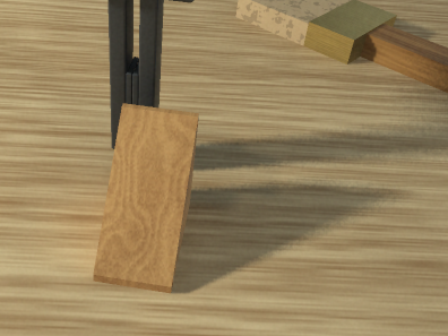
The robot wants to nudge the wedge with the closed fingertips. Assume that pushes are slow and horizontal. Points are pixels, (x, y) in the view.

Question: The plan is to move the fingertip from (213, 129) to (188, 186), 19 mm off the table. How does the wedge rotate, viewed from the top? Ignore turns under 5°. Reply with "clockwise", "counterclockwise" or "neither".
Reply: clockwise
